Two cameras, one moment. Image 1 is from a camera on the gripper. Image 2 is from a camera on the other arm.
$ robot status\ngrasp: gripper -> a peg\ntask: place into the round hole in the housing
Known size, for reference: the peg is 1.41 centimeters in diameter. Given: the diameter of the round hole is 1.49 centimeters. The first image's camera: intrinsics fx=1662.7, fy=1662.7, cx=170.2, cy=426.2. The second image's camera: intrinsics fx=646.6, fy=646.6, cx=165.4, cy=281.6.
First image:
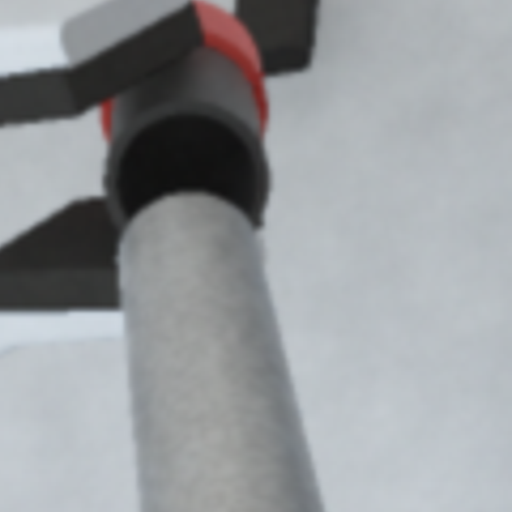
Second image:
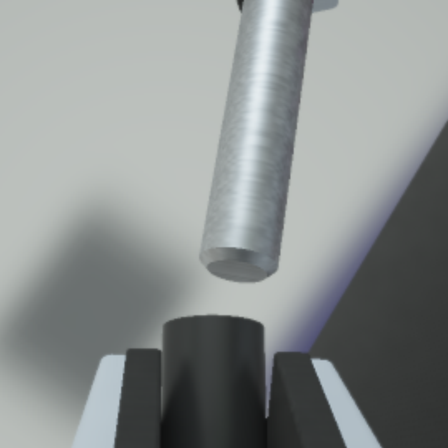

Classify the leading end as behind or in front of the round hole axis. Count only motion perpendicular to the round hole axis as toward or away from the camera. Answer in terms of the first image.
Behind
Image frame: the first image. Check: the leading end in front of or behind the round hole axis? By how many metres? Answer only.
0.0043 m behind
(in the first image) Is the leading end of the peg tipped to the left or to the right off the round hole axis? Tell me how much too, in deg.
3° left
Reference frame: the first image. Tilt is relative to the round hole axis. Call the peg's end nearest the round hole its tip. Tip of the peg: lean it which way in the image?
Right
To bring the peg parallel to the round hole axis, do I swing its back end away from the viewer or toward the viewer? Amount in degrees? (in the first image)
8° toward
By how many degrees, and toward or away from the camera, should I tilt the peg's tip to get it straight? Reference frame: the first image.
8 degrees, away from the camera.
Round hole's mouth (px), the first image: (186, 183)
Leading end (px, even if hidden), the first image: (187, 251)
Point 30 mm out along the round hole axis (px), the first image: (190, 274)
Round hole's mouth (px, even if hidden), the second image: (213, 327)
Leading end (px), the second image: (236, 271)
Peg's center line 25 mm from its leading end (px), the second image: (255, 149)
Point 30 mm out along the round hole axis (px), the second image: (213, 172)
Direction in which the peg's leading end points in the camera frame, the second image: [-0.18, 0.93, -0.32]
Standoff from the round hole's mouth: 0.0099 m
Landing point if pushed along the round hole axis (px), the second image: (237, 326)
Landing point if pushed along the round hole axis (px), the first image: (186, 223)
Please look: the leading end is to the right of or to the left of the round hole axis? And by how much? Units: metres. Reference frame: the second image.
0.0042 m right
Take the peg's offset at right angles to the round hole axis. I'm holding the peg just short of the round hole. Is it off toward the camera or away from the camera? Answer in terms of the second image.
It's off toward the camera.
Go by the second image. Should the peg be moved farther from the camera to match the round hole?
Yes
